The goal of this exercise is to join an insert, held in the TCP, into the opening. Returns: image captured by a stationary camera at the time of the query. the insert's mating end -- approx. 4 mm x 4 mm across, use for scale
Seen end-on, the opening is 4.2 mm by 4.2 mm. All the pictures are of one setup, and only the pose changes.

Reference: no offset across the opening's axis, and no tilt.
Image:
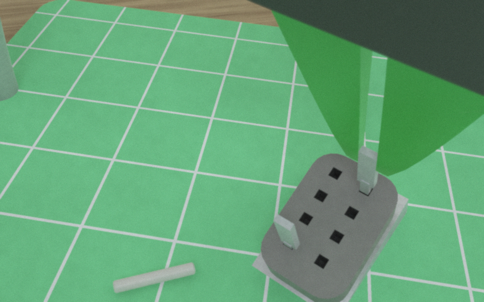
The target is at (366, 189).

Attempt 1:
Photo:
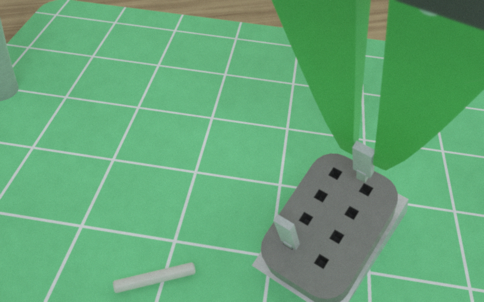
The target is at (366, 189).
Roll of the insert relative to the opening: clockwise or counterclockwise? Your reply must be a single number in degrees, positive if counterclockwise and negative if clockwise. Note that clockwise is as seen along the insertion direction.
0

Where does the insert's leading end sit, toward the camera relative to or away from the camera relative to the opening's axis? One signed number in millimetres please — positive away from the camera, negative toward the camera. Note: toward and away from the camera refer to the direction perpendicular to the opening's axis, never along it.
+1
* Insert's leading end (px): (363, 176)

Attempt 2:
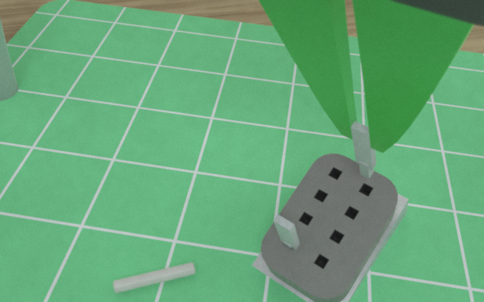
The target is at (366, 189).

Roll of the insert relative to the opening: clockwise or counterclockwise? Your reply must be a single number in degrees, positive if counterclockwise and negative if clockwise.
-1

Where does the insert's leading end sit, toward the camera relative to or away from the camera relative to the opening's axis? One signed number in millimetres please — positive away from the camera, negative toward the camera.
+4
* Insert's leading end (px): (367, 173)

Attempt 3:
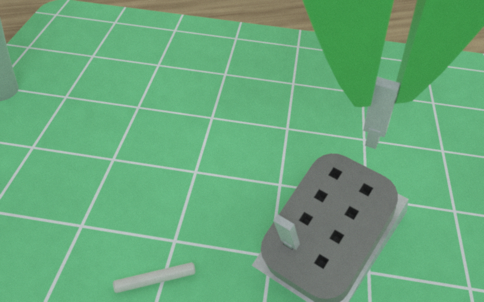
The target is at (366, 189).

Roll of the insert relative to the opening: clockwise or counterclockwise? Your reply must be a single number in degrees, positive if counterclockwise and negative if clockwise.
+10

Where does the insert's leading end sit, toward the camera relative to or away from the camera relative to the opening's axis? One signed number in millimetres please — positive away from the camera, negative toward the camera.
+1
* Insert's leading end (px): (372, 143)

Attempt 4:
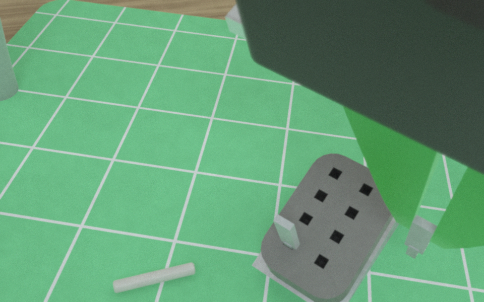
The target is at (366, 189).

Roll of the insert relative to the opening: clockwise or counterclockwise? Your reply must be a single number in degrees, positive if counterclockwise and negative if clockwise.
-1

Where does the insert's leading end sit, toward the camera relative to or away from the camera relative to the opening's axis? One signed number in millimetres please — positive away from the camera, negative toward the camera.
-23
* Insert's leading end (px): (412, 252)

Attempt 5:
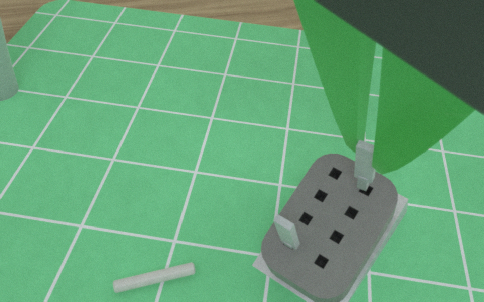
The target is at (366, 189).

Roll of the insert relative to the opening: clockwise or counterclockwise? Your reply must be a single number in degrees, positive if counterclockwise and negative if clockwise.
+6

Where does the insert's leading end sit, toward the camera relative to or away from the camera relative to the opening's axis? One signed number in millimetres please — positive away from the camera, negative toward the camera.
+1
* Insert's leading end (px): (363, 185)

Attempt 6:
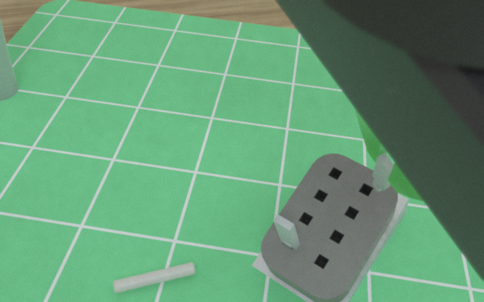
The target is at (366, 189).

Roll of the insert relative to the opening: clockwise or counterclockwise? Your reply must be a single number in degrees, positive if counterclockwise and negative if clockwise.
-27

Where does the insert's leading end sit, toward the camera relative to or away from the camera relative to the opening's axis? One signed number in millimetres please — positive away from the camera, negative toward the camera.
-1
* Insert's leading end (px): (379, 186)

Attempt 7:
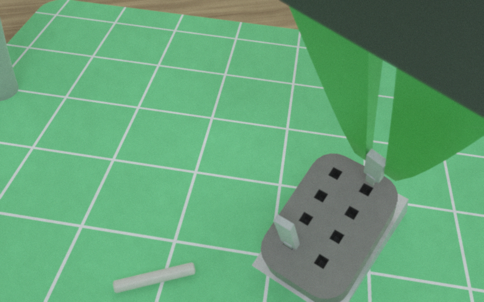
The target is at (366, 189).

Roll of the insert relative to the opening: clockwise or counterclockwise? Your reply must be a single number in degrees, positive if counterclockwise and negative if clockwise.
-8

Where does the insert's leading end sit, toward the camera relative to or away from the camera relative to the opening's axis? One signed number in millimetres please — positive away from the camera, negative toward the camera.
+3
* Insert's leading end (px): (372, 179)
